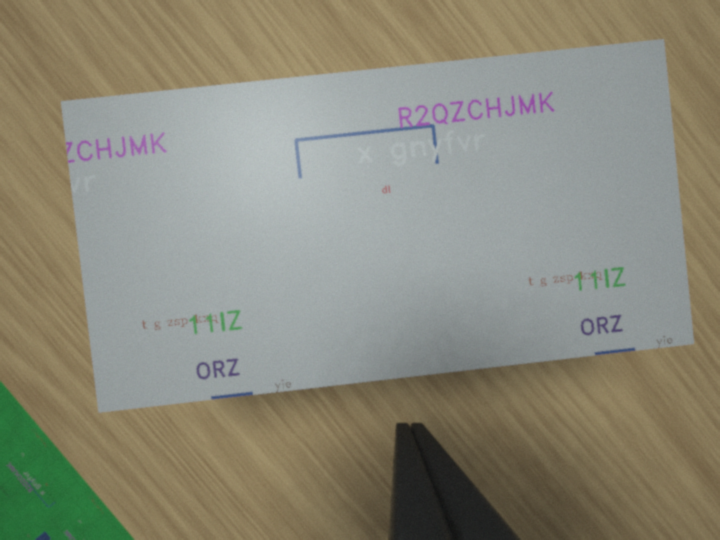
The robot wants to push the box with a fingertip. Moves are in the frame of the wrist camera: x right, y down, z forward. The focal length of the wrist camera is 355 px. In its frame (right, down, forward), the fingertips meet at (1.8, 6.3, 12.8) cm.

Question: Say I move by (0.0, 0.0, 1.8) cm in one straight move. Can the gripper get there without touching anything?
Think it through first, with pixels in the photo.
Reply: Path of the gripper's tip: (408, 444) to (401, 422)
Height above the table: 3.4 cm to 1.6 cm
Nothing is in the way.
Answer: Yes

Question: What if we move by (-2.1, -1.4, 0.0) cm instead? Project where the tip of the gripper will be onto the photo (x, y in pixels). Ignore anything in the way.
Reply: (349, 404)
